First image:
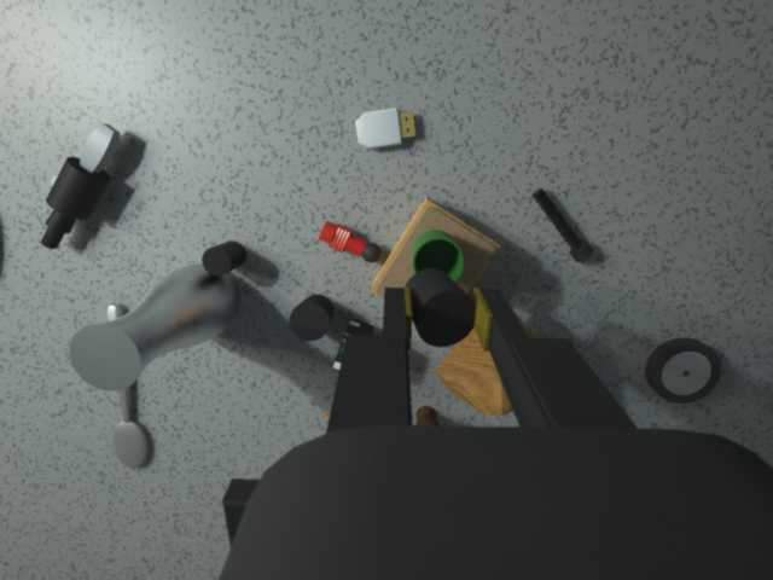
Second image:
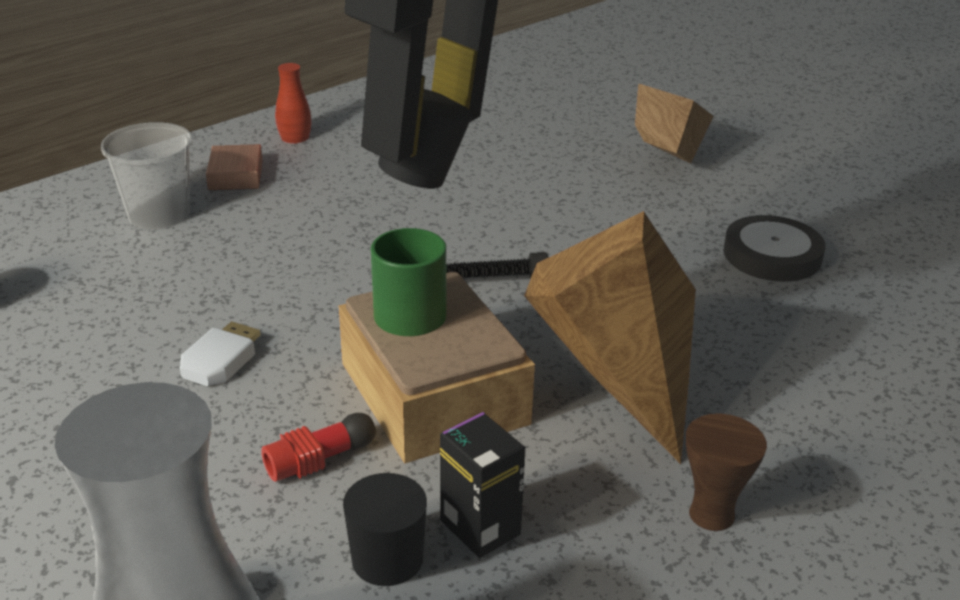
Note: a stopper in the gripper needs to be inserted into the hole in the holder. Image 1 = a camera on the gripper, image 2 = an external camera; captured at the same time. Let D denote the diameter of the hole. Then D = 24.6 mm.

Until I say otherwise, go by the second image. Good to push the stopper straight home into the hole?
Not yet. Swing the stopper's tail end 19 deg left and 6 deg closer to the camera, pivoting on its leading end. Shift the stopper 1.3 mm left and 9.0 mm farther from the camera. Then slide it straight in.
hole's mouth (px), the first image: (438, 263)
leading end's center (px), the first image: (427, 291)
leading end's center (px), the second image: (410, 172)
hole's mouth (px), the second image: (408, 246)
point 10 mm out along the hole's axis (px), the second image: (408, 222)
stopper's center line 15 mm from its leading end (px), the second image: (424, 131)
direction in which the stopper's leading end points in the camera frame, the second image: [-0.33, 0.84, 0.43]
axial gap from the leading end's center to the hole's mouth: 34.0 mm
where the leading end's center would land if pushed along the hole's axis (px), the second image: (412, 259)
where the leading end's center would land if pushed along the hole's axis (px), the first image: (425, 274)
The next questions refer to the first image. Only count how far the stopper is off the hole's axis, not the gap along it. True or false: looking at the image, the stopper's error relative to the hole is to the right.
False
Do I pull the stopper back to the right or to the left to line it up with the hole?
right
